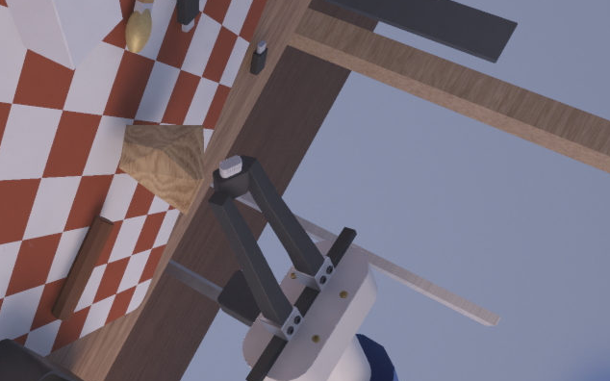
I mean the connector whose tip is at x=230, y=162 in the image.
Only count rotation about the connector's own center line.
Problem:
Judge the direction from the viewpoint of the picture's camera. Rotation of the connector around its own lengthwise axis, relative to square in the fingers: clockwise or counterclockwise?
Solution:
clockwise
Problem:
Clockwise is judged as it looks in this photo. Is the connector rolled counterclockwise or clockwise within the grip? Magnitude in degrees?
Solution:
30° clockwise
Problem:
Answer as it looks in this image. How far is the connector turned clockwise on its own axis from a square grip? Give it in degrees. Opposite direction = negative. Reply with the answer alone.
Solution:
30
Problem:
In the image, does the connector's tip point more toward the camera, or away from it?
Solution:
toward
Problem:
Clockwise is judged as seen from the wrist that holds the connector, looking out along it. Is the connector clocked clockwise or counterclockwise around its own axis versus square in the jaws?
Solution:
counterclockwise
